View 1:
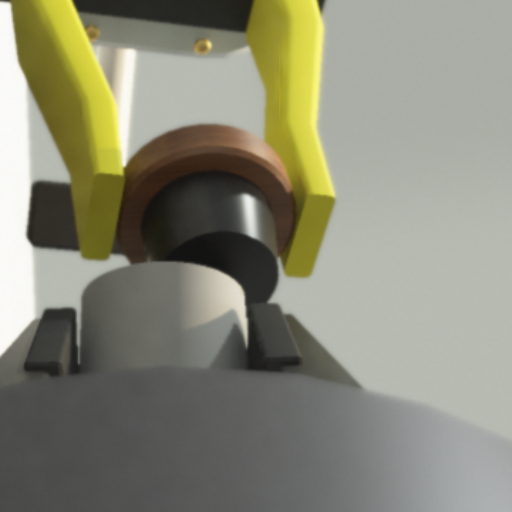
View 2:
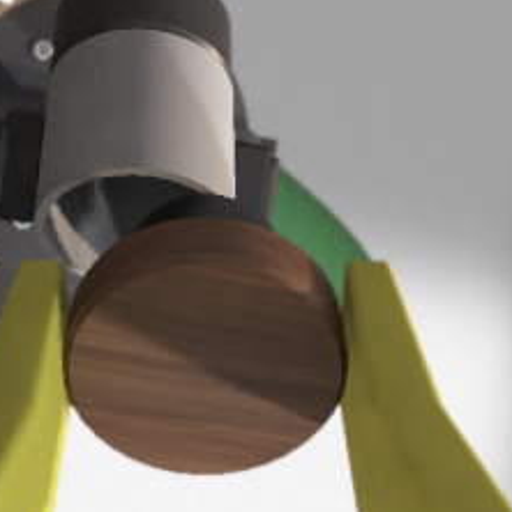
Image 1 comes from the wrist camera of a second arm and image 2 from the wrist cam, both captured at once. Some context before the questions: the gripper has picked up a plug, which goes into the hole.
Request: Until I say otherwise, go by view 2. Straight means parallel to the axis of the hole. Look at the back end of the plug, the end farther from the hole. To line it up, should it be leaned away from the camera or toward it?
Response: Away

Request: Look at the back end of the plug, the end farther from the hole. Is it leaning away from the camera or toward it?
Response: Toward it
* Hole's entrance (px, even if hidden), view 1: (162, 300)
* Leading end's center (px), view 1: (218, 280)
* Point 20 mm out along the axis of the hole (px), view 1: (162, 206)
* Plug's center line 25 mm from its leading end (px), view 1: (202, 200)
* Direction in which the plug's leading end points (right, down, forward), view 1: [0.08, 0.54, -0.84]
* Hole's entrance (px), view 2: (135, 231)
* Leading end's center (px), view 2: (205, 261)
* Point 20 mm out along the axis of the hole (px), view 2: (131, 349)
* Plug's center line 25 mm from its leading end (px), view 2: (205, 368)
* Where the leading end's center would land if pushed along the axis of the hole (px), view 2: (205, 236)
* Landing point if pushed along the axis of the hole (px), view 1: (219, 302)

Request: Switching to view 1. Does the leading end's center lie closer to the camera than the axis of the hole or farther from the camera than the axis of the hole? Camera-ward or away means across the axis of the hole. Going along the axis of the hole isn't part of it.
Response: Farther

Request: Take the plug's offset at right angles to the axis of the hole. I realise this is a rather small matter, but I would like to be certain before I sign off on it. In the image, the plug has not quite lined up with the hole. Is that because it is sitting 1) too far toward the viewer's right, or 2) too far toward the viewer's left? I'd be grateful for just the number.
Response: 1
